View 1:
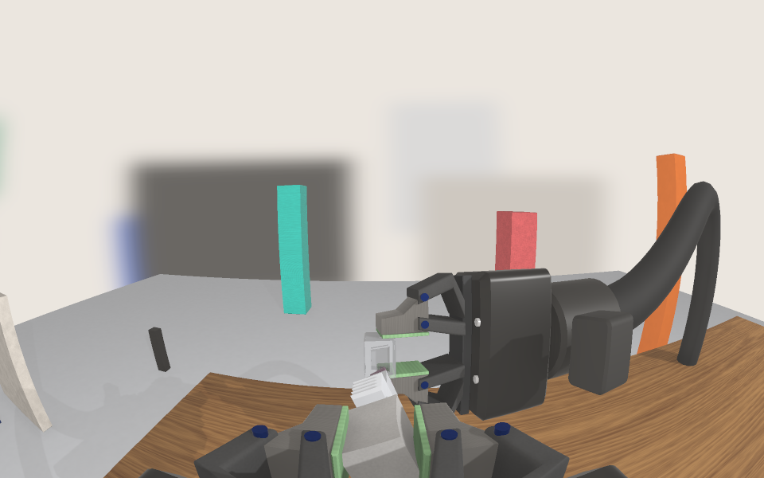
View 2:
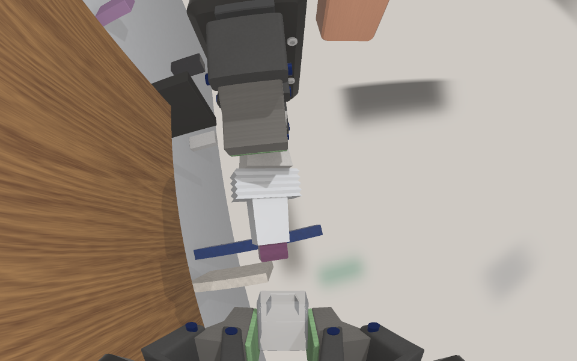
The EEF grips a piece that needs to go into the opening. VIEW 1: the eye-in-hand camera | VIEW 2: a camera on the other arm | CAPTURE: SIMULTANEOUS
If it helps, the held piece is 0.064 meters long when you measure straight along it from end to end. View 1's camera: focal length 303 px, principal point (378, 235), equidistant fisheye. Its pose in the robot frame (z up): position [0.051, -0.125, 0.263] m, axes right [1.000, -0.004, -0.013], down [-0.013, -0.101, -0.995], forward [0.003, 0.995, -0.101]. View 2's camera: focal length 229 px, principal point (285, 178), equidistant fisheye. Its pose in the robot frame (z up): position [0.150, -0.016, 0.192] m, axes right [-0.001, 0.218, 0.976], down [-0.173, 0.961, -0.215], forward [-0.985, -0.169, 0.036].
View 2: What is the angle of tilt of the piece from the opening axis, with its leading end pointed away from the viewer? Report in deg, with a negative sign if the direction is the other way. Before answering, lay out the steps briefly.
If it were straight, the piece would be seen about 78° from end-on
It's seen about 81° from end-on
Its tail end leans 81 - 78 = 3° away from the viewer, so its leading end points toward the viewer
Answer: -3
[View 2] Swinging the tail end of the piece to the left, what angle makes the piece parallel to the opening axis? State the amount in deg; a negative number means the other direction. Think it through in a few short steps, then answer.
Leading end at (272, 259)
30 mm back along its center line: (265, 189)
If it were straight, that would be at (272, 189)
The difference has a component of 6.5 px to the left
At about 2.32 px/mm, that's 6.5 / 2.32 = 2.8 mm
Its tail end leans asin(2.8 / 30) = 5° that way, so its leading end points to the right
Answer: -5
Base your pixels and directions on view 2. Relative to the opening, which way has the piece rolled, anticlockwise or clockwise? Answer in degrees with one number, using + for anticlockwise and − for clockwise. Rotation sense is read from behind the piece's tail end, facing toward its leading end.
22
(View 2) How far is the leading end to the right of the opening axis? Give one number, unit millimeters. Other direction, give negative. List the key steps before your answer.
Leading end at (272, 259), opening at (282, 297)
Gap along the axis ≈ 17.6 mm
Pushed straight in, it lands at (272, 297)
Its miss has a component of 10.1 px to the left
Scale that way ≈ 2.29 px/mm
Offset = 10.1 / 2.29 = 4.4 mm
Answer: -4.4
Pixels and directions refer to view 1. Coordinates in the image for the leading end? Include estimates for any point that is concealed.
(381, 379)
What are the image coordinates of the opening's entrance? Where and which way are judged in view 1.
(379, 360)
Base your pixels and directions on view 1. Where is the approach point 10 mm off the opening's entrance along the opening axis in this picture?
(380, 365)
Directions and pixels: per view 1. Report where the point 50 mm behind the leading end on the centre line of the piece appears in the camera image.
(381, 442)
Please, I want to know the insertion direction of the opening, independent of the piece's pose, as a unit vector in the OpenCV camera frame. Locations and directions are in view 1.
[-0.03, 0.12, 0.99]
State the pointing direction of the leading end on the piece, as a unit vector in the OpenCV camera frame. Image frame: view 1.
[0.01, 0.02, 1.00]
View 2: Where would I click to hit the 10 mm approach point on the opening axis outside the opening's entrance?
(282, 276)
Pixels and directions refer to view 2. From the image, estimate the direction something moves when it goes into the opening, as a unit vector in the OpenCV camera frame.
[0.00, 0.99, -0.15]
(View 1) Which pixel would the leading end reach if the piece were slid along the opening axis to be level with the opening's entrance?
(380, 368)
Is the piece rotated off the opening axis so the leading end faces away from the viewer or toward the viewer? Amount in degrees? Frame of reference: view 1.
toward, 5 deg
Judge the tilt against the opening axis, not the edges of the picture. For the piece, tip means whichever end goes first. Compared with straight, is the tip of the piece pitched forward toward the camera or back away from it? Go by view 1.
The tip is pitched forward toward the camera.
